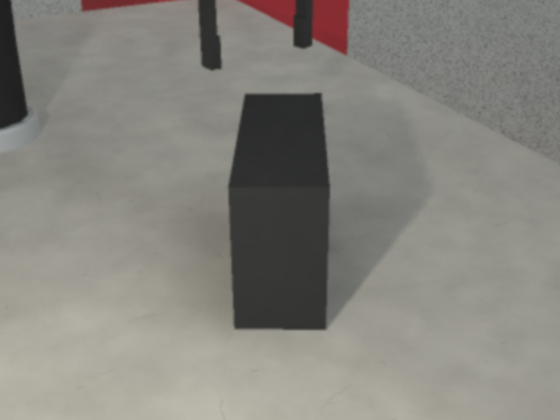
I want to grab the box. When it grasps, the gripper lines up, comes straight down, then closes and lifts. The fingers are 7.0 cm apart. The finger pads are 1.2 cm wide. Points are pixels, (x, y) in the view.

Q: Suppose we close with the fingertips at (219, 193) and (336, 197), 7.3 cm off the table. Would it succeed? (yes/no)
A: yes
